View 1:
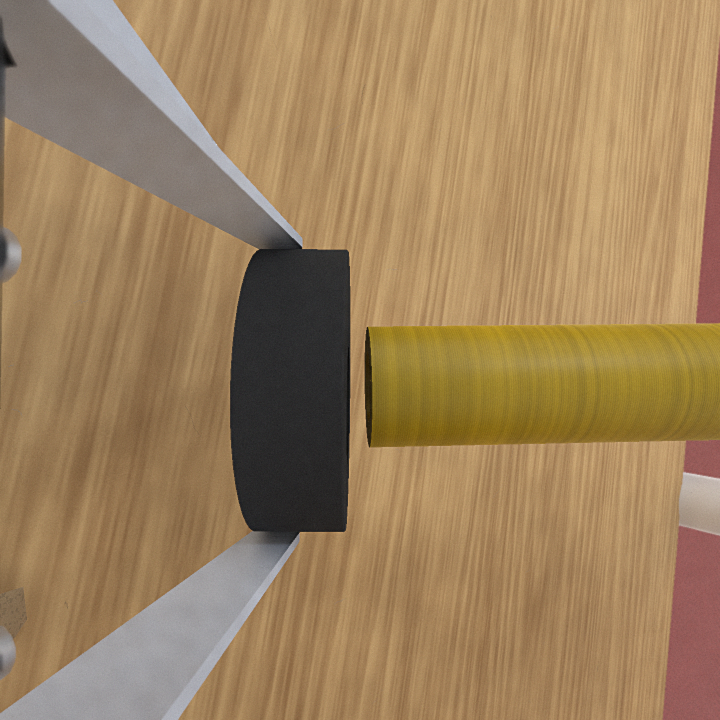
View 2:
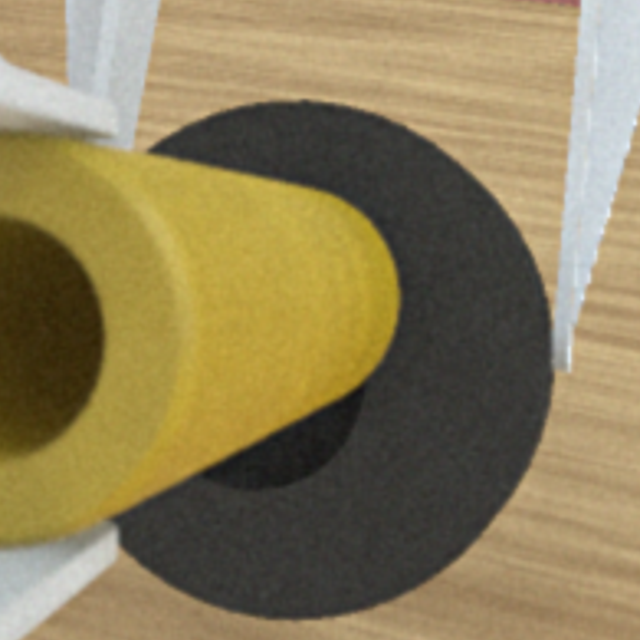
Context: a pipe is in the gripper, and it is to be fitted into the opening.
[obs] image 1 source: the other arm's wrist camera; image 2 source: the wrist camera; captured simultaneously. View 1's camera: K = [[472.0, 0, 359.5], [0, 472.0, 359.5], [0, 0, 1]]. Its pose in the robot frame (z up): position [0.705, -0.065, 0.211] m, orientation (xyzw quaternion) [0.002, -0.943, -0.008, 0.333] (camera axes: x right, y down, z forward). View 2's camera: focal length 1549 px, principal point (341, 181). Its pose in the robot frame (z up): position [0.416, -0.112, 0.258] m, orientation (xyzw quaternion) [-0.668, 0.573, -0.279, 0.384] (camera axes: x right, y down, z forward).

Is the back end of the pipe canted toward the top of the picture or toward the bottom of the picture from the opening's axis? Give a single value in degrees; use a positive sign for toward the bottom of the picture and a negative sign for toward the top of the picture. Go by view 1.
-1.4
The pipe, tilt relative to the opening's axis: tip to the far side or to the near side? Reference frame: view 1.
near side
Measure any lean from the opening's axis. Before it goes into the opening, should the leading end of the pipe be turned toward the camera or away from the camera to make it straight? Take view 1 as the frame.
away
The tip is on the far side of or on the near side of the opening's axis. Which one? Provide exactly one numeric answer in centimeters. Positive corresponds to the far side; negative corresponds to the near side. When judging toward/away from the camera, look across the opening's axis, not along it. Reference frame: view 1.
-1.4
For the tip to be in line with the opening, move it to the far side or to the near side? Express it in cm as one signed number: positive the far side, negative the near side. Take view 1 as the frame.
1.4
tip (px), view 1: (367, 386)
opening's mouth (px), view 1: (348, 404)
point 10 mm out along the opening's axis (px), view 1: (378, 404)
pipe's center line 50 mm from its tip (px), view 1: (529, 384)
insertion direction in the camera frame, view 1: [-1.00, -0.01, 0.00]
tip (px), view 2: (290, 297)
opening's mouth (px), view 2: (253, 374)
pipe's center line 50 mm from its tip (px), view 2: (213, 307)
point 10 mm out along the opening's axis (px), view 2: (238, 376)
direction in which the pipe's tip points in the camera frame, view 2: [0.17, 0.05, 0.98]
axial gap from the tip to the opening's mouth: 0.6 cm
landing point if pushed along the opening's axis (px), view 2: (298, 298)
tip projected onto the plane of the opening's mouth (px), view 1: (347, 386)
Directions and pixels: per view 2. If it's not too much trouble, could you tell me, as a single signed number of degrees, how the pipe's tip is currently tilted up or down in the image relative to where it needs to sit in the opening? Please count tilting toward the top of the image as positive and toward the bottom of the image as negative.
+2.7°
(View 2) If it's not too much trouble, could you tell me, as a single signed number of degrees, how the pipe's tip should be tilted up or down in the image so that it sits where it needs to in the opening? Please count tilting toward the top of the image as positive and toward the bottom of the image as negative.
-2.7°
